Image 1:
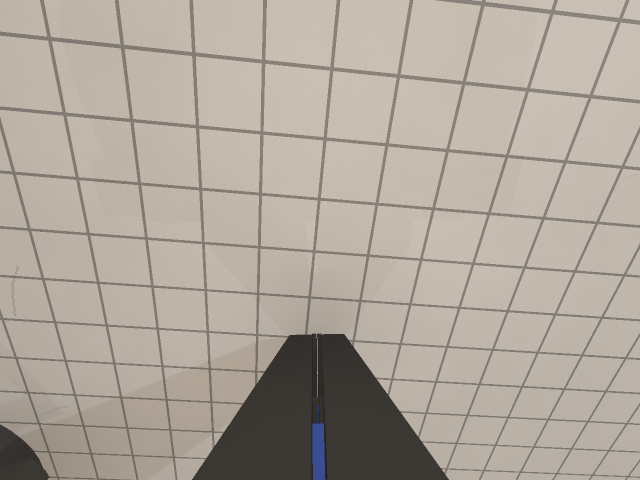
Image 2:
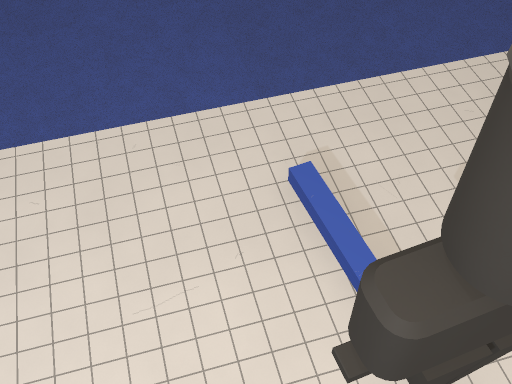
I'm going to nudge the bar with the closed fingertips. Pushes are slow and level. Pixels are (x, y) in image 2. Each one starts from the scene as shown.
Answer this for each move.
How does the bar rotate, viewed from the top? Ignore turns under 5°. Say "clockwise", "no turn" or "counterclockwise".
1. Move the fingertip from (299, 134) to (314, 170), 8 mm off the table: no turn
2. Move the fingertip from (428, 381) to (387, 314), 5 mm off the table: no turn
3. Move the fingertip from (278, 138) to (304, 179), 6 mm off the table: no turn
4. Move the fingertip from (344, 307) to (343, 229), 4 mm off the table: counterclockwise
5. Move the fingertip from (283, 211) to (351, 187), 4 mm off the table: clockwise
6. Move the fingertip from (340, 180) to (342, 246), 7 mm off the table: counterclockwise
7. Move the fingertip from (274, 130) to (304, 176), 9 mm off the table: no turn
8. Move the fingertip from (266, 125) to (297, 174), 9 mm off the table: no turn
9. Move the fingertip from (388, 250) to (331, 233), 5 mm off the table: no turn
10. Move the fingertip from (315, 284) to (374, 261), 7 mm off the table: counterclockwise
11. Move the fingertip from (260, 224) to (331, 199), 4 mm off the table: clockwise
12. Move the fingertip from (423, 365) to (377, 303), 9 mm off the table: no turn
